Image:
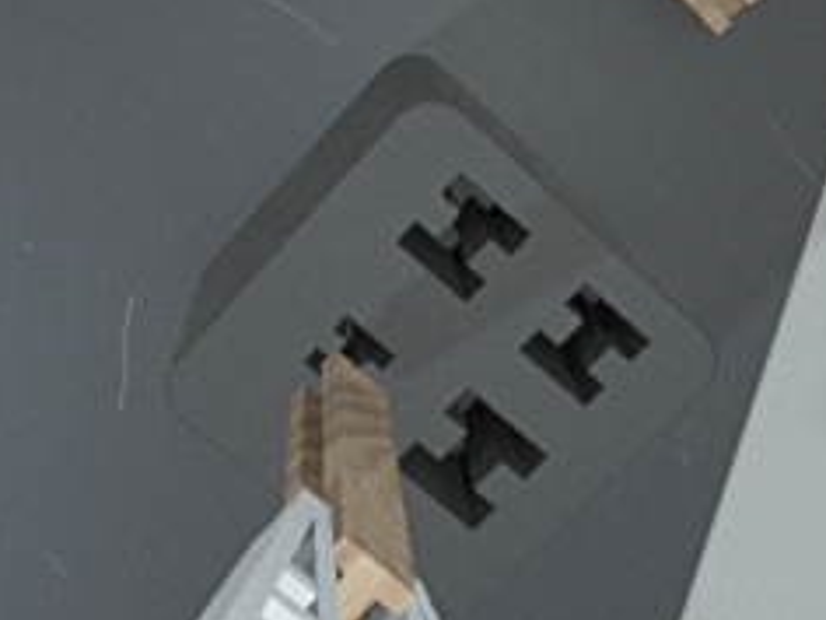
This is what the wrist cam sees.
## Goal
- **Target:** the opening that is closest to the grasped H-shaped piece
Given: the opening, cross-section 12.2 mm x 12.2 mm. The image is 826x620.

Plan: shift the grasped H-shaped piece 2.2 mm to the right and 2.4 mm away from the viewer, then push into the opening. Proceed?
No. That move goes the wrong way. Swing the grasped H-shaped piece's tail end 3° away from the viewer, pivoting on its tip. Move the grasped H-shaped piece 2.2 mm to the right and 2.4 mm toward the viewer. Then slide it straight in.
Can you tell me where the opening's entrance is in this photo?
[349, 359]
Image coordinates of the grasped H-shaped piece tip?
[338, 394]
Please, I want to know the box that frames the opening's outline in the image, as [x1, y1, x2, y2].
[307, 315, 392, 402]
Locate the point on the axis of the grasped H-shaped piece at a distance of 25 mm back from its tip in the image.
[340, 443]
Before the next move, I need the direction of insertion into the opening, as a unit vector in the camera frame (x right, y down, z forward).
[0.01, -0.32, 0.95]
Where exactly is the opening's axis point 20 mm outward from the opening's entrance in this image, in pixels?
[351, 398]
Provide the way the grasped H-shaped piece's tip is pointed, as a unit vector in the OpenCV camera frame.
[0.00, -0.28, 0.96]
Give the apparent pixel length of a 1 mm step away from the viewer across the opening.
5.2
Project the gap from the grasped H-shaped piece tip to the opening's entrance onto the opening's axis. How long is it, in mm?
11.8 mm
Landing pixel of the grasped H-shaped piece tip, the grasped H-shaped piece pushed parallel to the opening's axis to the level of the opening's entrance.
[338, 372]
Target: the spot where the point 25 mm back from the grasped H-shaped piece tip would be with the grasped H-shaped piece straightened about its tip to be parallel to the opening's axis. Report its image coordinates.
[338, 450]
